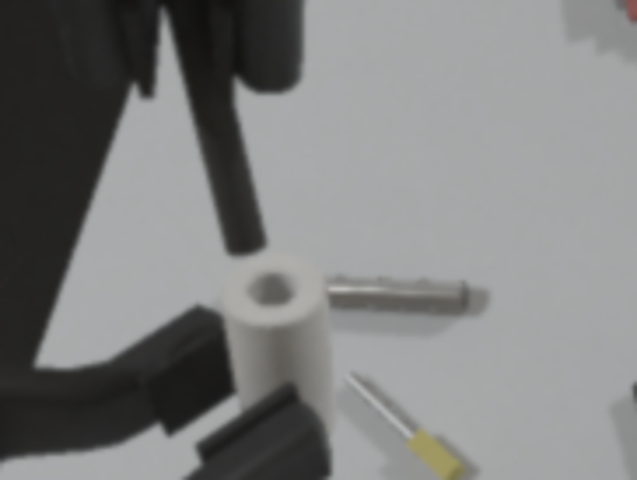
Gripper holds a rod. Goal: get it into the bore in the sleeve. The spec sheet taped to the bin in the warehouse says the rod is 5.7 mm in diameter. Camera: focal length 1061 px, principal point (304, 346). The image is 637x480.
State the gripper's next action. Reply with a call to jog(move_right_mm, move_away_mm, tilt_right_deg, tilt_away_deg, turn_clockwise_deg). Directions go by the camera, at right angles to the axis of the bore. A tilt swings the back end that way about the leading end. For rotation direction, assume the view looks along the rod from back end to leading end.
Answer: jog(2.8, 1.2, 5, -16, 0)

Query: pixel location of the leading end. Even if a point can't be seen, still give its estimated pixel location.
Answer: (246, 247)

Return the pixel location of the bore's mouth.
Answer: (273, 287)

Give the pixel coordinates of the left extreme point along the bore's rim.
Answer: (248, 290)

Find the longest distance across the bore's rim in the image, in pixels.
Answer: 51 px

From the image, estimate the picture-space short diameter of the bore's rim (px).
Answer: 34 px

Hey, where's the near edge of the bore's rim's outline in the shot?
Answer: (276, 304)

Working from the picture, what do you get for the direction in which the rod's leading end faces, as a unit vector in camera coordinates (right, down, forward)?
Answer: [0.19, 0.85, 0.50]

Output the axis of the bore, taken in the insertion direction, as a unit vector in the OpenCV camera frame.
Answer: [0.07, 0.70, 0.71]

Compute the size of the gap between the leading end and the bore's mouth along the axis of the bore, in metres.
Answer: 0.0085 m

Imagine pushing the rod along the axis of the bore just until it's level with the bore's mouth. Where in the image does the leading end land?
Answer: (253, 295)

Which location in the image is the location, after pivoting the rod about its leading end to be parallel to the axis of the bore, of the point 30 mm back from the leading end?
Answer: (216, 36)
